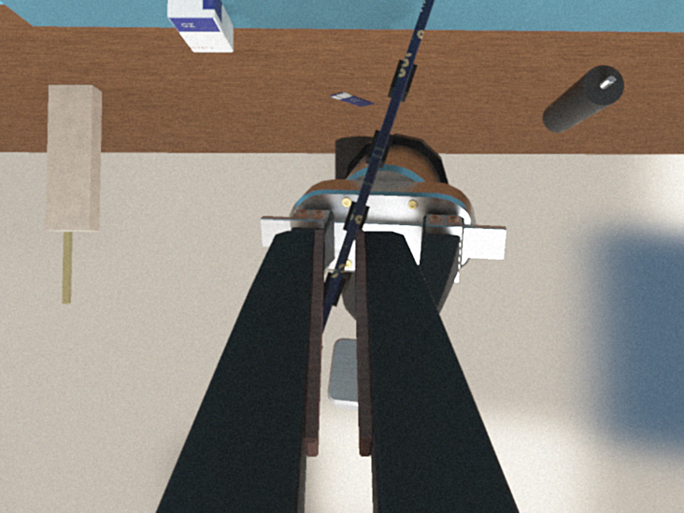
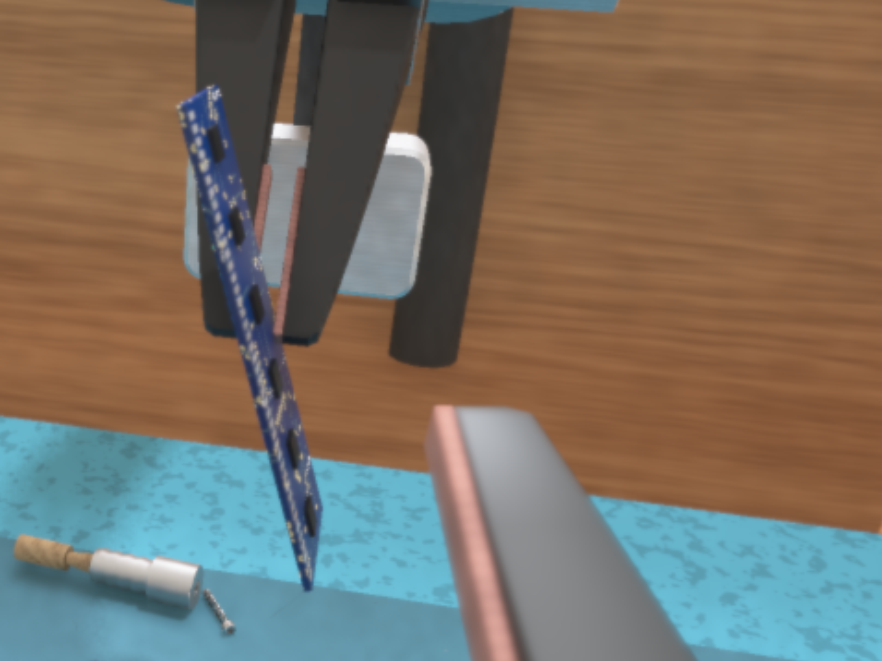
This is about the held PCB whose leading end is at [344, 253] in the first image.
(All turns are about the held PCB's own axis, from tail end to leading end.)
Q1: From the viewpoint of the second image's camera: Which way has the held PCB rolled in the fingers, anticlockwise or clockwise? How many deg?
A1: Anticlockwise, 19 deg

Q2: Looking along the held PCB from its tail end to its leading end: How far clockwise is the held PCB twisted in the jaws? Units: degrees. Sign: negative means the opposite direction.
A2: 19

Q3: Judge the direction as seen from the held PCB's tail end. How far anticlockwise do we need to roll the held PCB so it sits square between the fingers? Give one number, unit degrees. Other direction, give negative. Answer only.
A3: 19
